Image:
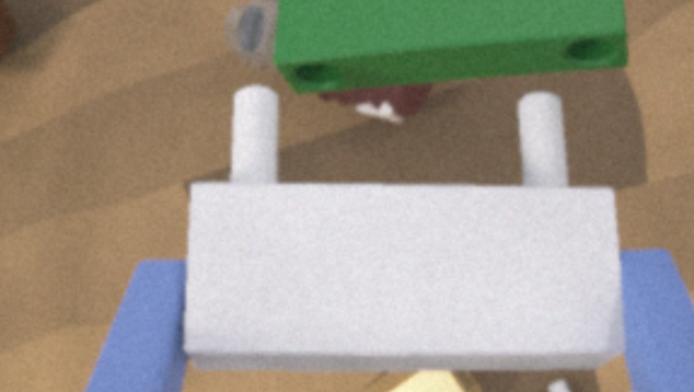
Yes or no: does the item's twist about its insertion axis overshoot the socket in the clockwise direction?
Yes
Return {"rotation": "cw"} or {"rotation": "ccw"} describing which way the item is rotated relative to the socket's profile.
{"rotation": "cw"}
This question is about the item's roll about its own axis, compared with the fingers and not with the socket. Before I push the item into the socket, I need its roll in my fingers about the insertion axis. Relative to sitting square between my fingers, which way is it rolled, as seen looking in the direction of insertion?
Clockwise
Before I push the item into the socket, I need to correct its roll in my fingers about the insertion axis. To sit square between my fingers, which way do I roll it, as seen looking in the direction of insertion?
Counterclockwise
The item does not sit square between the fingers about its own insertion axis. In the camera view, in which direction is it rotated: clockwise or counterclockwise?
Clockwise
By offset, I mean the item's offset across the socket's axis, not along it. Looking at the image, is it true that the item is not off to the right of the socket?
Yes
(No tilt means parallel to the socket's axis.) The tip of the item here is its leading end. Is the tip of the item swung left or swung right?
It's swung left.
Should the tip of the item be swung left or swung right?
It should be swung right.
